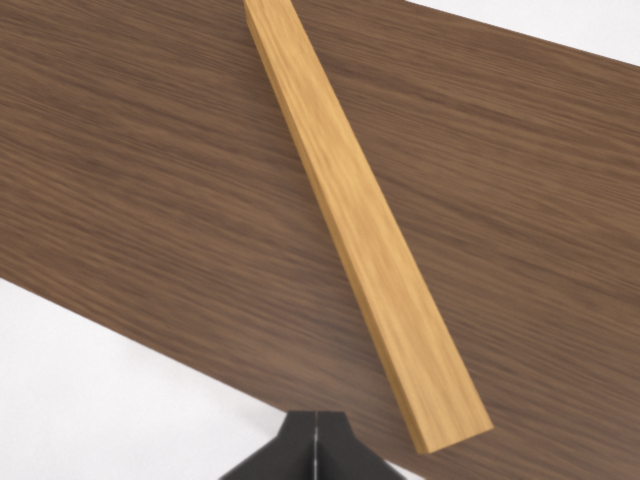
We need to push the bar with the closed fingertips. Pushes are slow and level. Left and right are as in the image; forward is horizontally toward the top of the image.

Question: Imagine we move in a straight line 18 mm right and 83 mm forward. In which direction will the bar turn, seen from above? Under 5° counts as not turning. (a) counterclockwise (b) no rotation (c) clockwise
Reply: a
